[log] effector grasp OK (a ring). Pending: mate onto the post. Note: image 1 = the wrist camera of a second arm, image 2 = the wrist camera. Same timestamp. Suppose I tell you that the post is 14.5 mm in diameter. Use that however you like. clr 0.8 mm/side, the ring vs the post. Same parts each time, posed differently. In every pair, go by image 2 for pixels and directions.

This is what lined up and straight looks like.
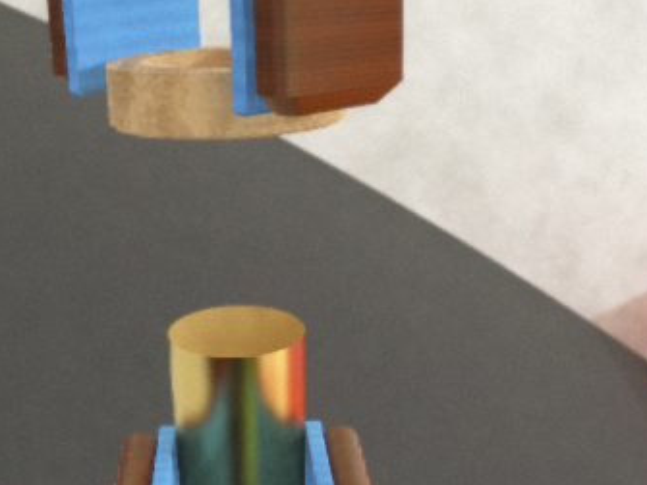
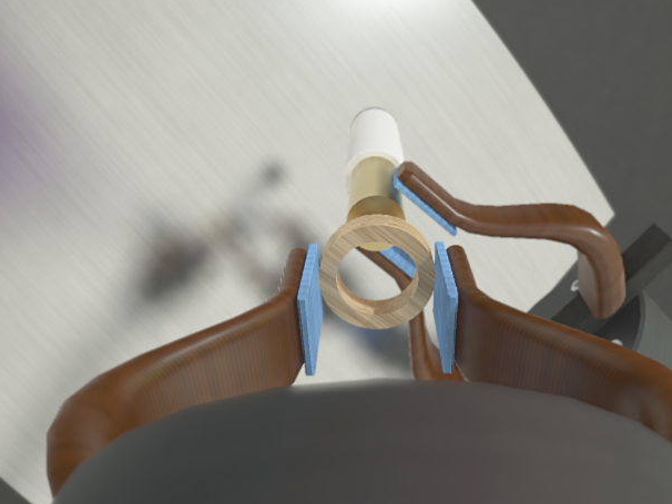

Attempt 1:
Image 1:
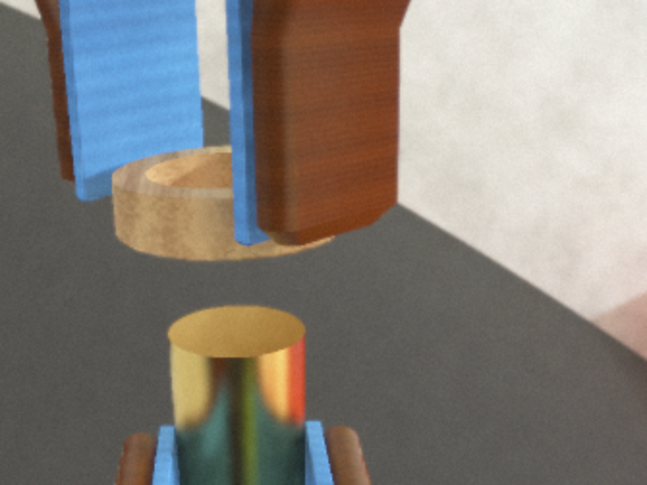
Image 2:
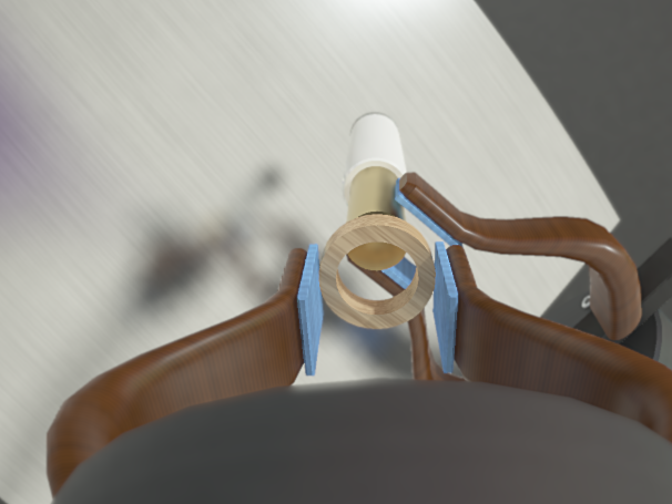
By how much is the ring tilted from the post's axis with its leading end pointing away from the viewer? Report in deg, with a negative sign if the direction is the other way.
0
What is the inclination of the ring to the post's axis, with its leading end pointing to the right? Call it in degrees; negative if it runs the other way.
0
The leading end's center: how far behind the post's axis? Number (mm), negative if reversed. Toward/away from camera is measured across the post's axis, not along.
+0.3
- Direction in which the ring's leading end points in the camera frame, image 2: [-0.03, -0.52, 0.86]

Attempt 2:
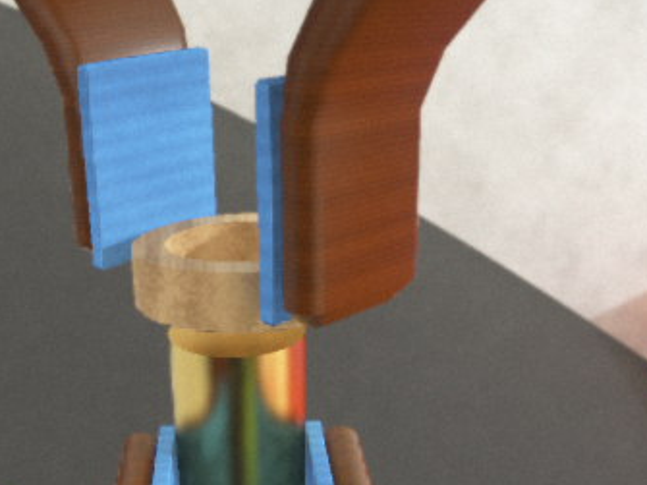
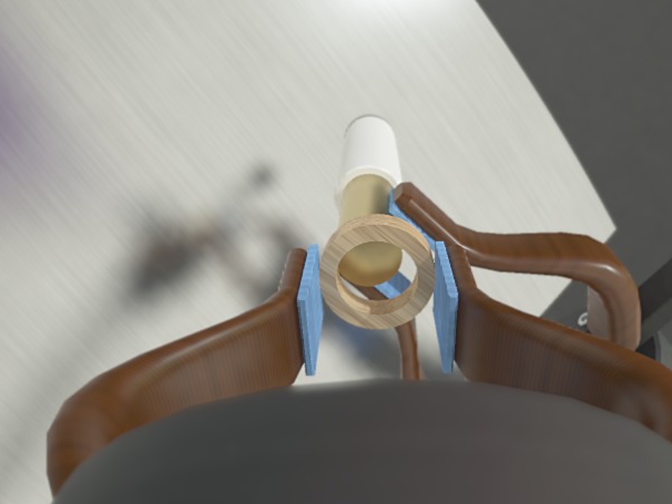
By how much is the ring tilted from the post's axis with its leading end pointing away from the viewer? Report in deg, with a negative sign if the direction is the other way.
+1
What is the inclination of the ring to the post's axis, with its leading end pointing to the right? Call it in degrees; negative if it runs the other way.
+2
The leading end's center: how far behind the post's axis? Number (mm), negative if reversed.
+0.1
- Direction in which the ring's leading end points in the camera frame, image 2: [0.00, -0.50, 0.87]

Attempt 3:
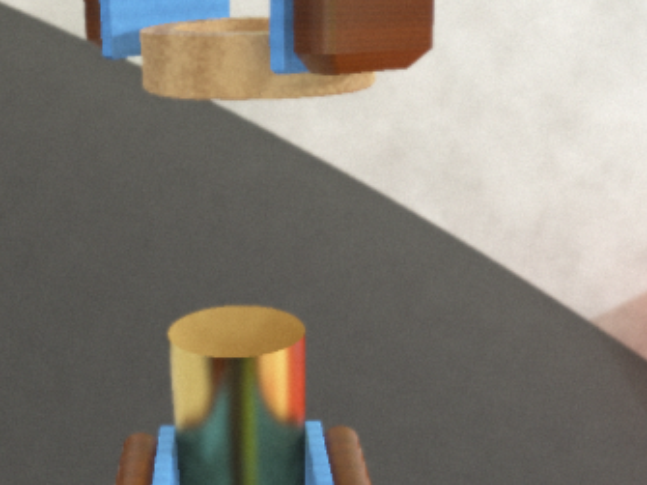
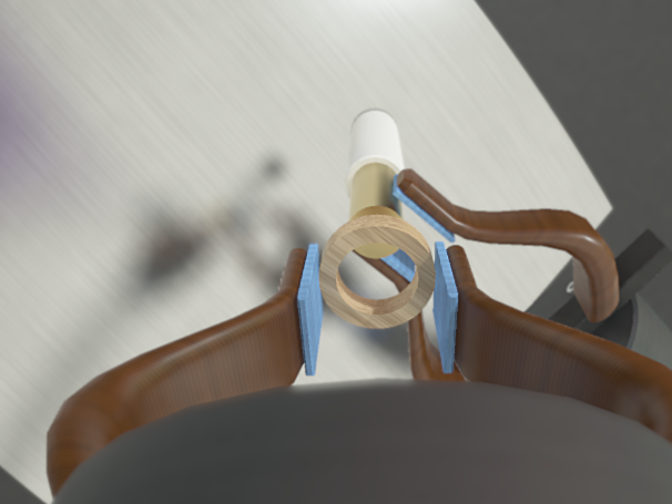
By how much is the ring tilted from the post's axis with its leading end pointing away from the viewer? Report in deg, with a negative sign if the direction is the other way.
0
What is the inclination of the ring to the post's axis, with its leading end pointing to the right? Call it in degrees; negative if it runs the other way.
0
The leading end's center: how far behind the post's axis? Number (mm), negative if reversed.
-4.3
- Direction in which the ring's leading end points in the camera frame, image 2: [-0.03, -0.54, 0.84]

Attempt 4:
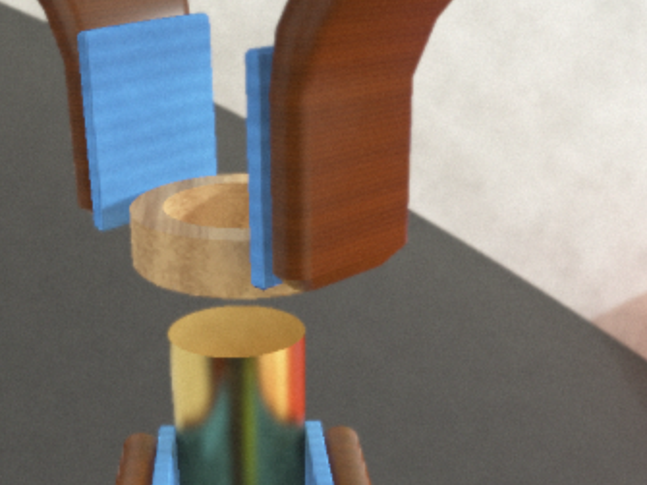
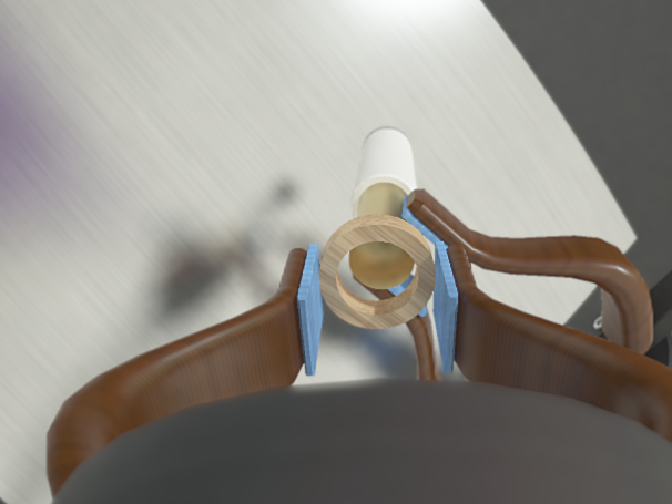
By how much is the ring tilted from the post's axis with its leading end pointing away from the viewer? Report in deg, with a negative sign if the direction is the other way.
0
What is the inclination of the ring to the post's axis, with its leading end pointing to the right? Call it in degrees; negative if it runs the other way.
-2
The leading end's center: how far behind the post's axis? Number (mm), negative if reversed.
-1.9
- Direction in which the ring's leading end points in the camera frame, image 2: [-0.03, -0.50, 0.86]
